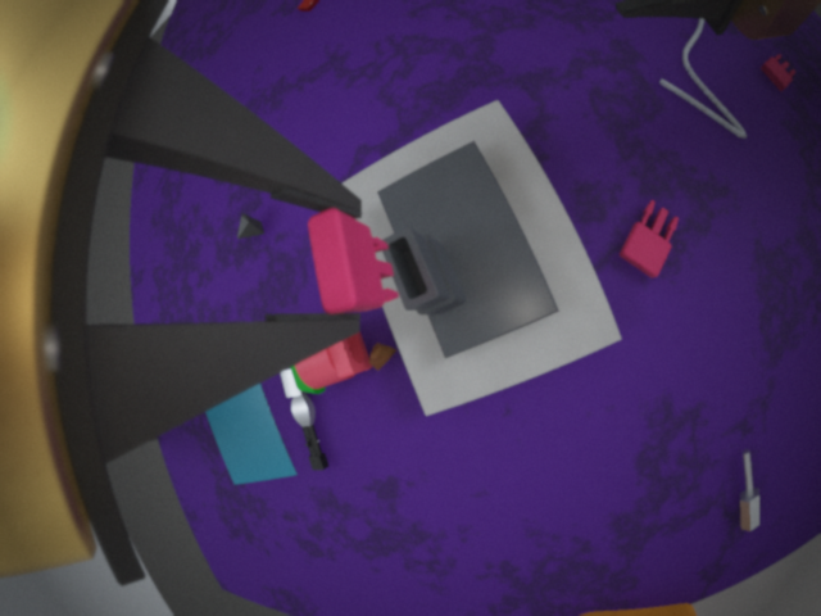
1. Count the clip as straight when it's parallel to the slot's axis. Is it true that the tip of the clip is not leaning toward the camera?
Yes
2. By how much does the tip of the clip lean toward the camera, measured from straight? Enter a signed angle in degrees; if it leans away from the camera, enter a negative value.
-4.6°
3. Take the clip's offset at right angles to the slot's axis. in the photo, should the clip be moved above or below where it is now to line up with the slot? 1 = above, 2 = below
1
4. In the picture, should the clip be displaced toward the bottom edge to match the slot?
No
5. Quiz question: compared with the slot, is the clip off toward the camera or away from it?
Away from it
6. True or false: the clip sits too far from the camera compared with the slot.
True
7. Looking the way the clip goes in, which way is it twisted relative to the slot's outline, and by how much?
Clockwise, 10.5°
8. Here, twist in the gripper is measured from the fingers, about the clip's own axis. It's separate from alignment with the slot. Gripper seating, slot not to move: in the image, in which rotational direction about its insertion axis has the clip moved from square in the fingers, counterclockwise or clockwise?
Counterclockwise
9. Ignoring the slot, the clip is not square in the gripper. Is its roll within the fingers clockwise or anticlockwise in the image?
Anticlockwise
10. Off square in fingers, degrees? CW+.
-12.7°
